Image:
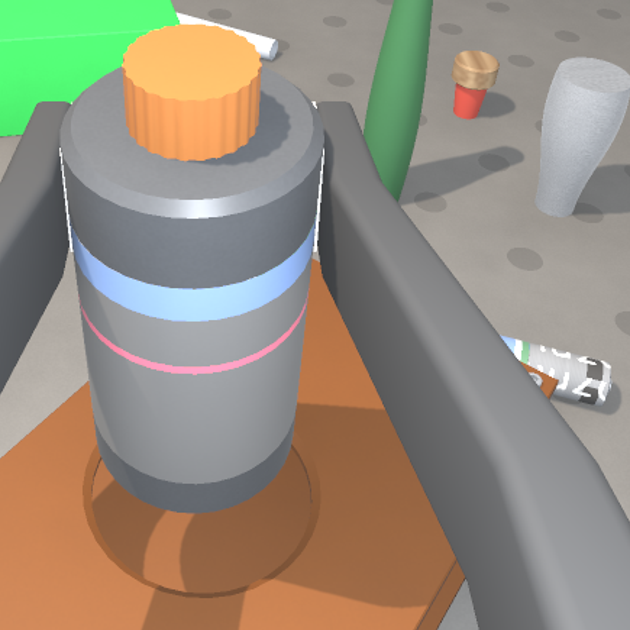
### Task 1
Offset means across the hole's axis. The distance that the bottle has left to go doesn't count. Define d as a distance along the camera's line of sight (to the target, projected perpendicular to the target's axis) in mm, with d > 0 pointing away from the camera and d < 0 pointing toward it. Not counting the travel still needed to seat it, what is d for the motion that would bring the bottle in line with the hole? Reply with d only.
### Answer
-3
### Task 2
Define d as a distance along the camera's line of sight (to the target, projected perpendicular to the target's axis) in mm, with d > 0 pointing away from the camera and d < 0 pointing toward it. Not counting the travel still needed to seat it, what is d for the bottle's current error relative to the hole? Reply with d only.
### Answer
3
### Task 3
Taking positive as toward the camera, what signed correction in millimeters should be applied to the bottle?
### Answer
+3 mm
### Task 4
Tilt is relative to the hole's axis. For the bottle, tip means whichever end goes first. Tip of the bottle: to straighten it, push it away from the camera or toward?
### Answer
Toward
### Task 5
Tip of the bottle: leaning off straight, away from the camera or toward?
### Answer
Away
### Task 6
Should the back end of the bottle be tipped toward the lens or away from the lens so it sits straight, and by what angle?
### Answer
Away from the lens, 4°
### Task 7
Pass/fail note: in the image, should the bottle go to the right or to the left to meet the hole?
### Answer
To the right
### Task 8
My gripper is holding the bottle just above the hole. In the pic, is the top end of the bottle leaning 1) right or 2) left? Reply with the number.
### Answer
2
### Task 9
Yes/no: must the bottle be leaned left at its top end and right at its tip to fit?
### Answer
no
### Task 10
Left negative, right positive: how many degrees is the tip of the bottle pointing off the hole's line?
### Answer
2°
